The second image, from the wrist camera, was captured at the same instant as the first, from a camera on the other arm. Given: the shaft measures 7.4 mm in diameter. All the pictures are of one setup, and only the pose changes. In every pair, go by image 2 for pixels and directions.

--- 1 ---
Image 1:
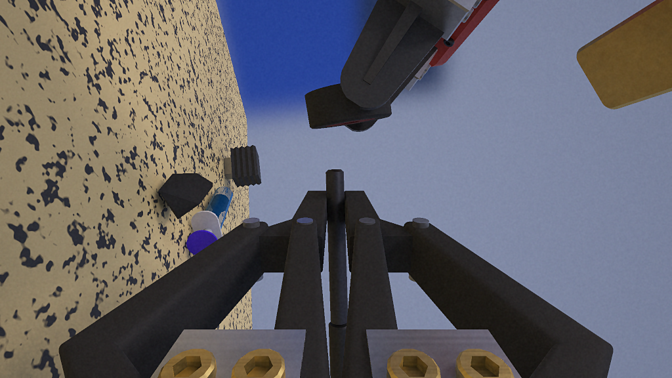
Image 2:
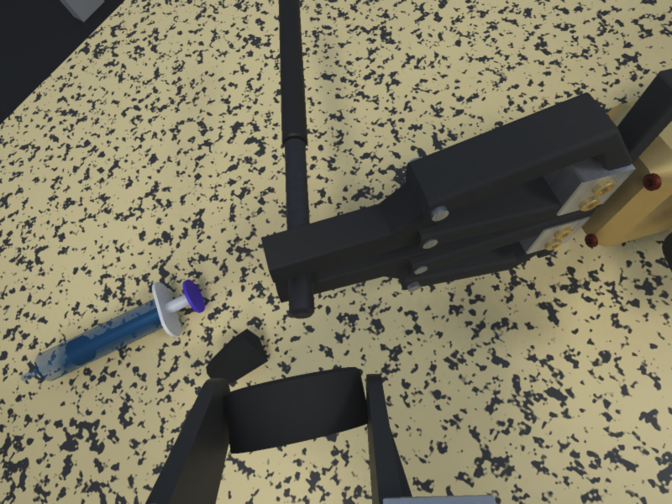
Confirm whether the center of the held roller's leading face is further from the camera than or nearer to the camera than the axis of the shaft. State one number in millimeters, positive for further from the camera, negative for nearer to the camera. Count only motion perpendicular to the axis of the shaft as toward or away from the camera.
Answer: -6.9

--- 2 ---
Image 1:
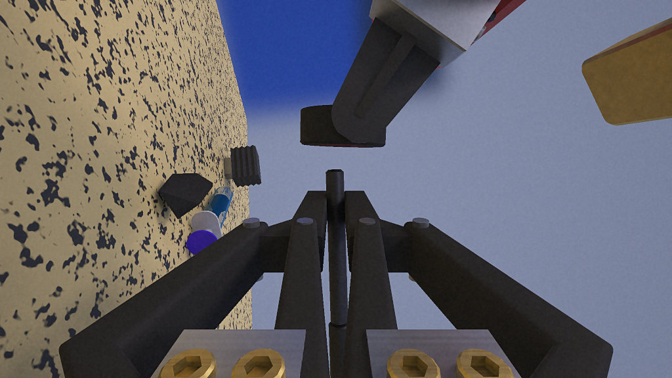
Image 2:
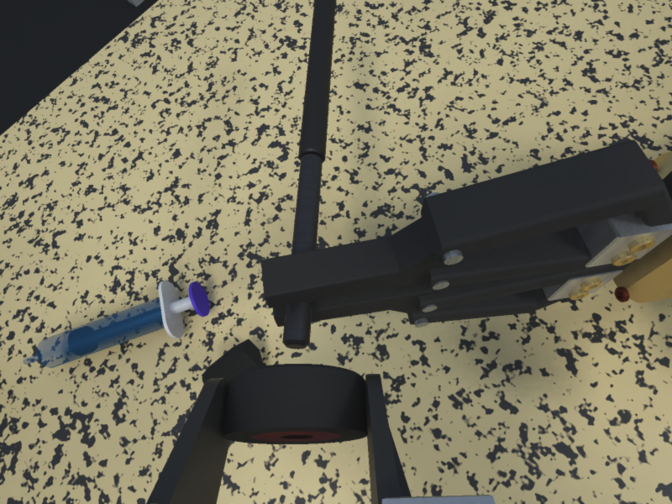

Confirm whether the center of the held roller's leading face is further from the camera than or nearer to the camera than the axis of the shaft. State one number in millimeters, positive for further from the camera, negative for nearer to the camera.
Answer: -3.7

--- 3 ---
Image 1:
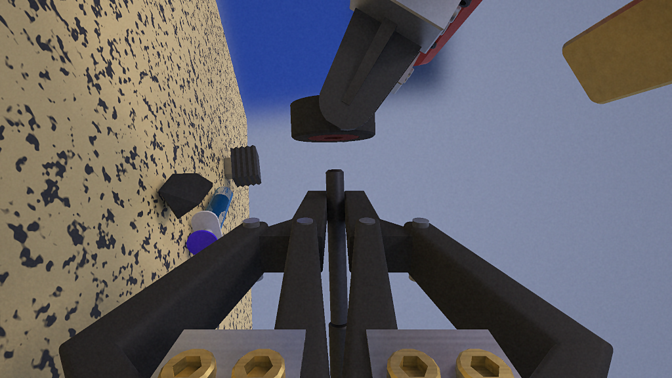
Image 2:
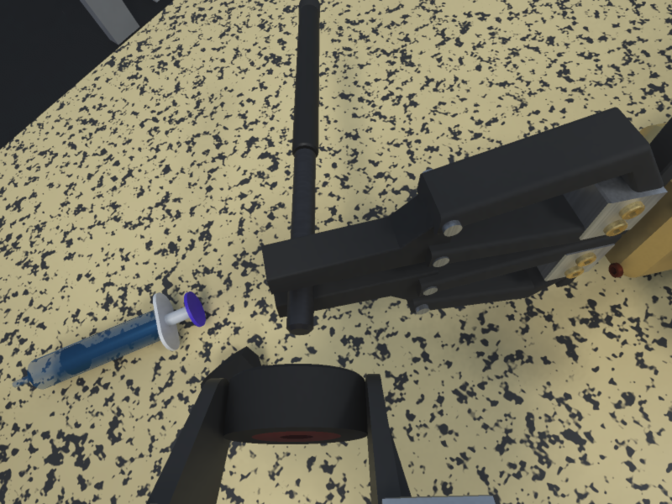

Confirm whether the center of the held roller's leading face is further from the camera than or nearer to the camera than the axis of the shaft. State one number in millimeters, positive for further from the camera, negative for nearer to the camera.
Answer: 0.0

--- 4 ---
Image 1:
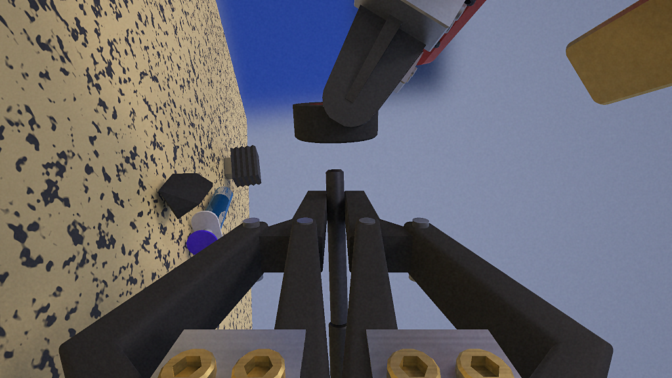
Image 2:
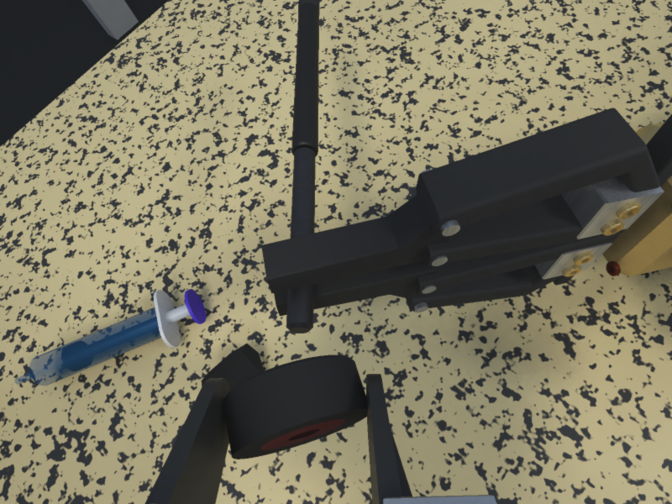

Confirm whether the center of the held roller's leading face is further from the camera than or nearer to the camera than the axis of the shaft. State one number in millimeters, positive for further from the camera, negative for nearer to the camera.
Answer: -0.9
